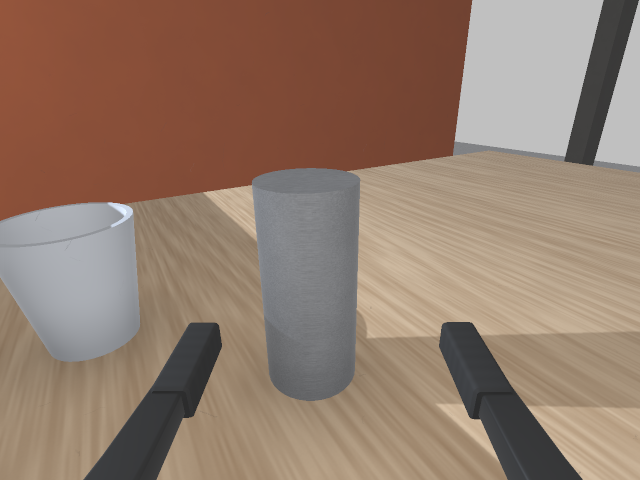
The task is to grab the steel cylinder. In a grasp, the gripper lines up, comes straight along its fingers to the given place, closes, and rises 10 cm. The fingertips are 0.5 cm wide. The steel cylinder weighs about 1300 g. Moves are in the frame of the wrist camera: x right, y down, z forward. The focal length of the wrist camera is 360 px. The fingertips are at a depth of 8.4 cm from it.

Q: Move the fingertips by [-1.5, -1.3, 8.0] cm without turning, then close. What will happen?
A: A finger hits the steel cylinder on the way in.

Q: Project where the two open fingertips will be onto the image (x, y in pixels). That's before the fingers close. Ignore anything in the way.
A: [236, 259] and [347, 258]

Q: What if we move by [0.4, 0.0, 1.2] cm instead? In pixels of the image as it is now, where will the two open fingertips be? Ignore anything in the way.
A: [250, 322] and [440, 322]

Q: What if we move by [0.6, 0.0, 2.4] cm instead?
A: [264, 313] and [434, 313]

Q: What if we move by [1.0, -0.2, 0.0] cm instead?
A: [264, 326] and [484, 325]

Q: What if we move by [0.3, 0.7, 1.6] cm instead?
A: [247, 345] and [430, 345]

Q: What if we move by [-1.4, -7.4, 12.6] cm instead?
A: [256, 152] and [343, 150]

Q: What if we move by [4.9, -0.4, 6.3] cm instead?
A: [383, 284] and [509, 283]

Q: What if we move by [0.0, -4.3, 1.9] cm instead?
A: [239, 169] and [417, 167]
